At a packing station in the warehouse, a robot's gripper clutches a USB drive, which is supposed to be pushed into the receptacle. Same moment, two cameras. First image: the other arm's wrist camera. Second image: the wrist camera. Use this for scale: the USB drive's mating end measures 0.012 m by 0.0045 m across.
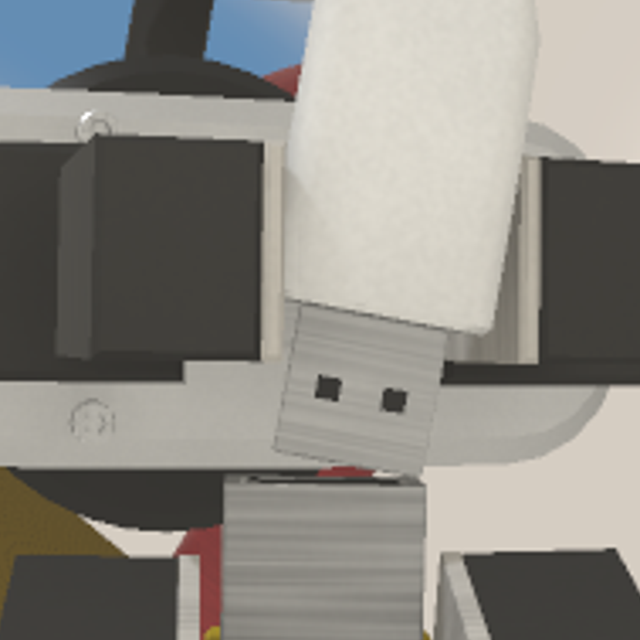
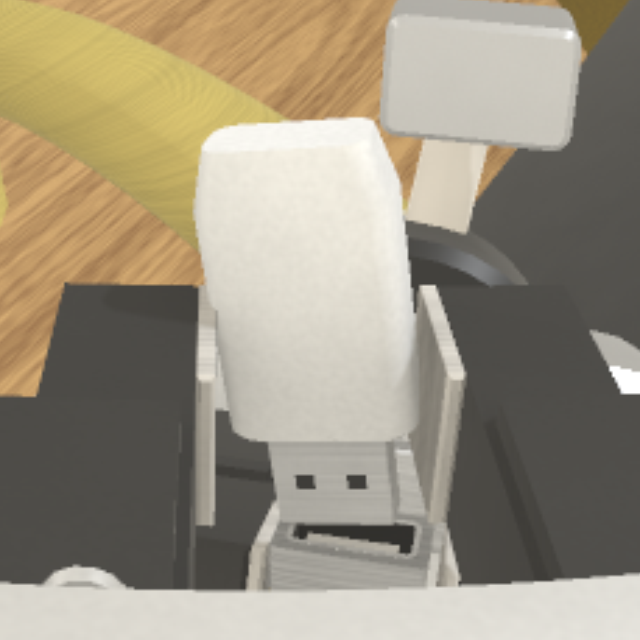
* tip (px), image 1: (346, 463)
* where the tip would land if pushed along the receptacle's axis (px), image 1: (345, 482)
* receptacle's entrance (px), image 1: (323, 481)
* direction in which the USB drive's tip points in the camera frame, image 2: [0.15, 0.95, 0.26]
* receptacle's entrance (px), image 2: (354, 532)
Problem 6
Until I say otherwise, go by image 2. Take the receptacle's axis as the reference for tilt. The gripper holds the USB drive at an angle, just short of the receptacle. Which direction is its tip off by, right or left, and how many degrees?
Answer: Right, 10 degrees
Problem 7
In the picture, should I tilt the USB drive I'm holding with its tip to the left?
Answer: Yes
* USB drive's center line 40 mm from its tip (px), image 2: (291, 156)
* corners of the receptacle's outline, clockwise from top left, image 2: (300, 509), (416, 525), (410, 555), (291, 537)
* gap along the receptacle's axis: 1.5 mm
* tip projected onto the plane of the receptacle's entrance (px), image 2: (340, 523)
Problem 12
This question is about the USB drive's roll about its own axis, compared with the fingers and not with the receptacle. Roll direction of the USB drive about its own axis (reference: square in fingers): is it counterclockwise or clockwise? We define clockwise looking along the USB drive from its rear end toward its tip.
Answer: clockwise
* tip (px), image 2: (341, 512)
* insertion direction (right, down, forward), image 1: [-0.02, 1.00, -0.04]
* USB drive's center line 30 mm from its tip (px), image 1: (413, 96)
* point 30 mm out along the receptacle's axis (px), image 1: (328, 110)
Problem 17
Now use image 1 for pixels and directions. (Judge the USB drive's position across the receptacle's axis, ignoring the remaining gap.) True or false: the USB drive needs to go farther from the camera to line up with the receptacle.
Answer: True
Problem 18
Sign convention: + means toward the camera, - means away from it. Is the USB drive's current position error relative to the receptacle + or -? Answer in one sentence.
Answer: The error is +.
